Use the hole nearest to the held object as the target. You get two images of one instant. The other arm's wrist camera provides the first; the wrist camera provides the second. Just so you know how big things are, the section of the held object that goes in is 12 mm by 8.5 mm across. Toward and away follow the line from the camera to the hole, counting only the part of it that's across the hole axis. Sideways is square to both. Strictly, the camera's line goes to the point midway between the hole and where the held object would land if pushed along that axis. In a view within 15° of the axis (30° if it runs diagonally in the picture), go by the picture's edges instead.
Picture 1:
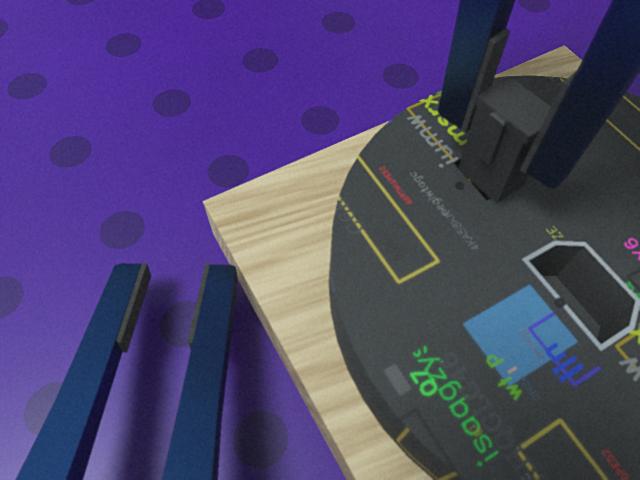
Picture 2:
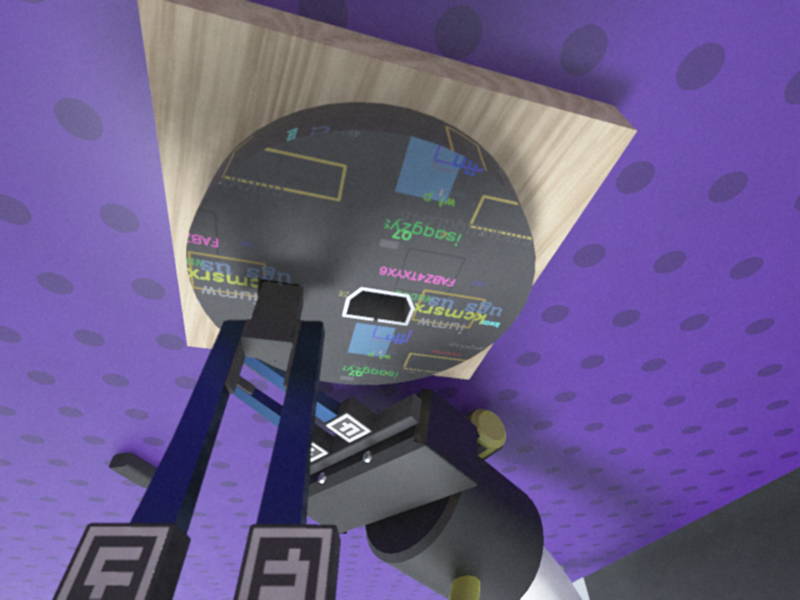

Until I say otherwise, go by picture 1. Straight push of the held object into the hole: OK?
Not yet. Swing the held object's rear end 3.5 degrees right, pivoting on its leading end. Turn it 5.6 degrees clockwise, as seen from its rear end. Shift the held object 0.16 cm left and 0.10 cm farther from the camera. Then slide it straight in.
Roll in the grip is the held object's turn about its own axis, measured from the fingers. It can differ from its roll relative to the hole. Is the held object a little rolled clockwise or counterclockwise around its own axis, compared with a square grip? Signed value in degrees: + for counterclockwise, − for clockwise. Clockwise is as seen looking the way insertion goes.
-8.5
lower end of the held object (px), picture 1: (490, 177)
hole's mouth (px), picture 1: (484, 173)
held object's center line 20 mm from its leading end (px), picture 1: (516, 111)
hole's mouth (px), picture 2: (278, 291)
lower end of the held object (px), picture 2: (284, 293)
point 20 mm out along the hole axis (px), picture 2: (266, 342)
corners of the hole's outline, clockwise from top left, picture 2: (258, 277), (299, 284), (297, 303), (257, 297)
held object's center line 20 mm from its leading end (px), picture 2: (269, 345)
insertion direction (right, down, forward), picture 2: [-0.04, -0.73, 0.69]
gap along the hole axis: 0.06 cm
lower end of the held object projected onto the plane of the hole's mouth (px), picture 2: (284, 292)
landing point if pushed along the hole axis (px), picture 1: (489, 179)
